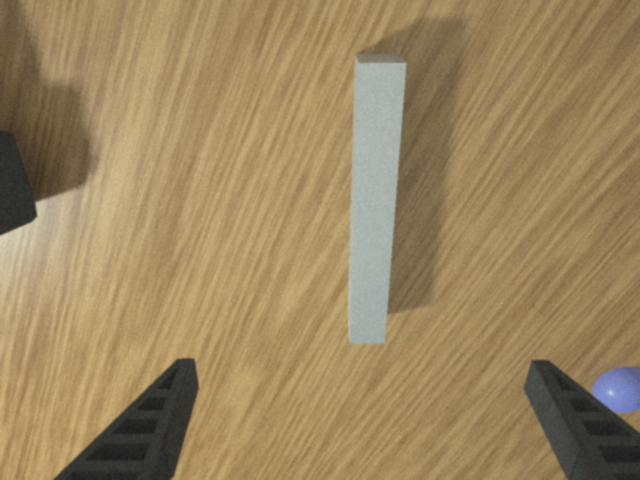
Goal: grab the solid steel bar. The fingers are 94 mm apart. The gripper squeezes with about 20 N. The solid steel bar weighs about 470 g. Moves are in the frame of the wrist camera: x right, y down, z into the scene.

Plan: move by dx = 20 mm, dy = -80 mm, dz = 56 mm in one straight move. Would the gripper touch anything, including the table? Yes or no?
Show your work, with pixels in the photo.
Path of the gripper's tip: [362, 373] to [399, 135]
Height above the table: 120 mm to 33 mm
Nothing is in the way.
Answer: No

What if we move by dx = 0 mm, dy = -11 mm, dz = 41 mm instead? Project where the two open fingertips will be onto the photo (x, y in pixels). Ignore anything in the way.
[224, 313] and [480, 314]

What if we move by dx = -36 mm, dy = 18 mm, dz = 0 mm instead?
[69, 435] and [399, 436]

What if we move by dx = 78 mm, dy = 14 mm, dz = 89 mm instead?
[411, 350] and [613, 351]

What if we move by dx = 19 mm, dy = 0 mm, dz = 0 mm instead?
[264, 373] and [593, 374]

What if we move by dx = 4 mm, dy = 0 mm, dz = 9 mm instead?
[216, 365] and [526, 366]
